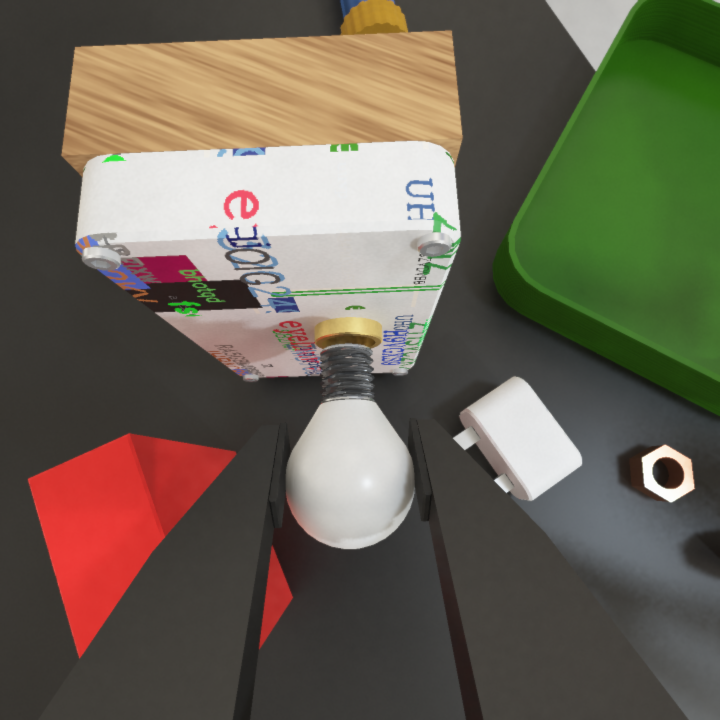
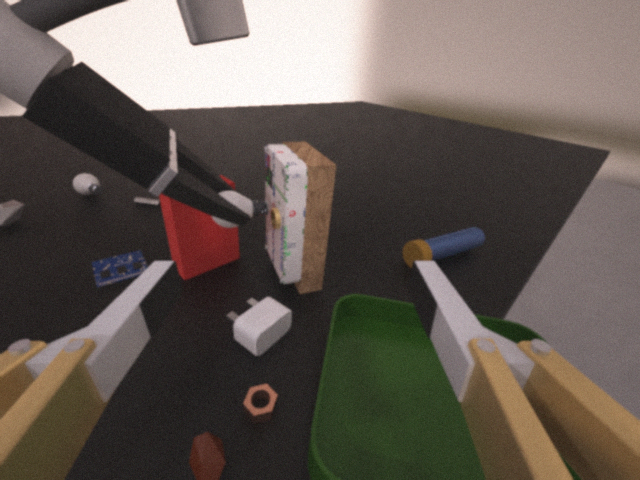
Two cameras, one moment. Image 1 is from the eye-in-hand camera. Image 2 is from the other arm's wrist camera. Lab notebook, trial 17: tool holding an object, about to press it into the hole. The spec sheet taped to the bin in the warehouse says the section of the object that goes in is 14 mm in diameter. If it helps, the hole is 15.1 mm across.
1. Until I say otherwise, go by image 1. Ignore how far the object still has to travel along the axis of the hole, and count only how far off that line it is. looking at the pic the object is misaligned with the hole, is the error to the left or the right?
to the left
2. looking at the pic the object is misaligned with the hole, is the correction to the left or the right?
to the right
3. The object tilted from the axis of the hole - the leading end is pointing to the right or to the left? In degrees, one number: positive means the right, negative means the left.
-0.1
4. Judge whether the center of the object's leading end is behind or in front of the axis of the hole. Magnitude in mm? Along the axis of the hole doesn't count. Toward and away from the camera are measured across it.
11.9 mm in front
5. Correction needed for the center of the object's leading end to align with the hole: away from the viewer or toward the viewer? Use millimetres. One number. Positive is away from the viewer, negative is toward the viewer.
11.9
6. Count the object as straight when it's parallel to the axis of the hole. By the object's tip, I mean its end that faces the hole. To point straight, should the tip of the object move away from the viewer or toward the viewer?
toward
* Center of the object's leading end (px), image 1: [346, 351]
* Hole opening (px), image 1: [348, 343]
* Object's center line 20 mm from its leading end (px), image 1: [348, 429]
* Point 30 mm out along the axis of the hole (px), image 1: [352, 450]
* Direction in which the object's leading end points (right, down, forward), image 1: [-0.04, -0.96, 0.27]
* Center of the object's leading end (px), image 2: [267, 207]
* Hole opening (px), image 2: [273, 218]
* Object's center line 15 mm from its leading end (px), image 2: [249, 208]
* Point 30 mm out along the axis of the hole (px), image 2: [239, 222]
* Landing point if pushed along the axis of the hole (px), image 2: [273, 206]
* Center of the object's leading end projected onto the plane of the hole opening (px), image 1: [345, 330]
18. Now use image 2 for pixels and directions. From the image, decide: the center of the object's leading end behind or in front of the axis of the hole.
In front
